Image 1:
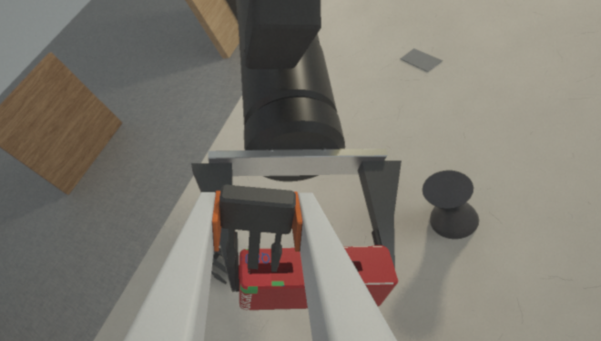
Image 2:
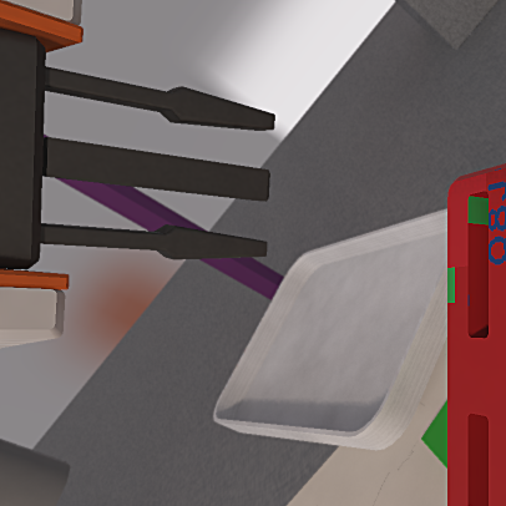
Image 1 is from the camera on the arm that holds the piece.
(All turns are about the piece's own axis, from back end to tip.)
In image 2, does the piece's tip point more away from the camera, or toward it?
away
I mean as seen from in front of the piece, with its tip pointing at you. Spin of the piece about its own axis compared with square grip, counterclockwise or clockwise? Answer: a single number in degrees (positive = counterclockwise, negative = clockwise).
5
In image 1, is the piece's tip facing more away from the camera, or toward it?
away
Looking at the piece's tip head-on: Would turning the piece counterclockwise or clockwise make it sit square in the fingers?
clockwise
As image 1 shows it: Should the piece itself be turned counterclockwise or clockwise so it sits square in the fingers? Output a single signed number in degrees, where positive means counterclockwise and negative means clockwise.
5
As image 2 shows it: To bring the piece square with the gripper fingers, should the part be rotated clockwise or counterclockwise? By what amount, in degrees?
5° counterclockwise
